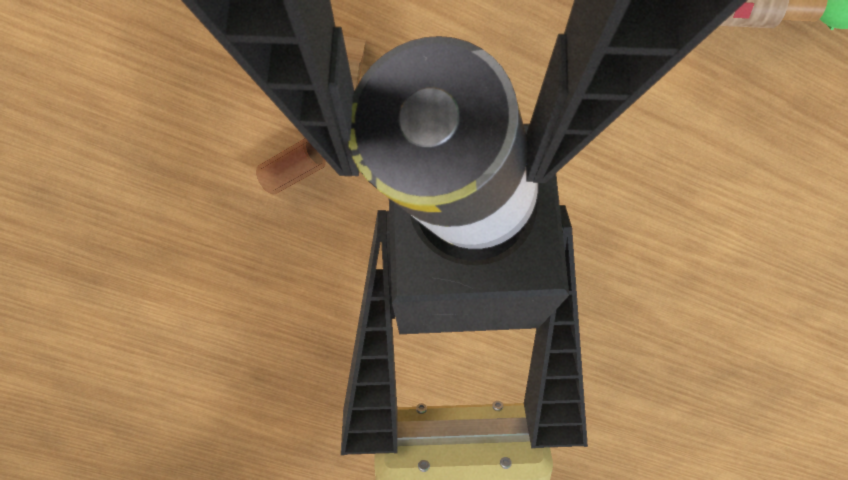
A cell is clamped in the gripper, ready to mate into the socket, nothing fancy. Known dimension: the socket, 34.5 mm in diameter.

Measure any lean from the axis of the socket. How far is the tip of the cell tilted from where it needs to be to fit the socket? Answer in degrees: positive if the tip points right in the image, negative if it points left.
+10°
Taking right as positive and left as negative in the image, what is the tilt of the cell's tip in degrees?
10°
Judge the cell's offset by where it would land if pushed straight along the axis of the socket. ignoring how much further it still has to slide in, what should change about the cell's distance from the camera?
make it farther
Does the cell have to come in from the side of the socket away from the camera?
No
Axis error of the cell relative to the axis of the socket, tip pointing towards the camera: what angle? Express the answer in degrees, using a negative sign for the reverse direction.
-10
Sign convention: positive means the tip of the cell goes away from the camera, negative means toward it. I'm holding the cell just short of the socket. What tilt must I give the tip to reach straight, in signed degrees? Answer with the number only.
-10
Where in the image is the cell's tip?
(476, 188)
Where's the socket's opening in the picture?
(472, 203)
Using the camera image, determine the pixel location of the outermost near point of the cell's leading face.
(466, 248)
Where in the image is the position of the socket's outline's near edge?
(462, 257)
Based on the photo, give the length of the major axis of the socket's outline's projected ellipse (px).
115 px
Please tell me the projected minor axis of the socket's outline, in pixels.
107 px
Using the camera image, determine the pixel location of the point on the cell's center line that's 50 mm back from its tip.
(440, 135)
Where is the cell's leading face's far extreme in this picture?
(485, 130)
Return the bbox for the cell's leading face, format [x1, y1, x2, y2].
[417, 130, 537, 248]
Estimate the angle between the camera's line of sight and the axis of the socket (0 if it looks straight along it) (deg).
20°
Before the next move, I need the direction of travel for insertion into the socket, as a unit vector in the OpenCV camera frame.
[0.00, 0.29, 0.96]
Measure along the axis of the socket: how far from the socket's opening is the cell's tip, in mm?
19 mm
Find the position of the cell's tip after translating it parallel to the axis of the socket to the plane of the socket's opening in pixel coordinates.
(471, 211)
